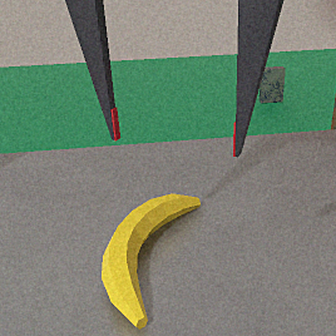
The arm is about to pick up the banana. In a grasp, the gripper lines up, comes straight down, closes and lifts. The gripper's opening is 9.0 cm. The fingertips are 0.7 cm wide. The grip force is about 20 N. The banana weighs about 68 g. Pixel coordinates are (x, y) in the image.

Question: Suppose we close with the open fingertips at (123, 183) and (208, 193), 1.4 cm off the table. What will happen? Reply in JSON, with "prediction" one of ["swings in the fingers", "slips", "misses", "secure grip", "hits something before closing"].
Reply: {"prediction": "misses"}
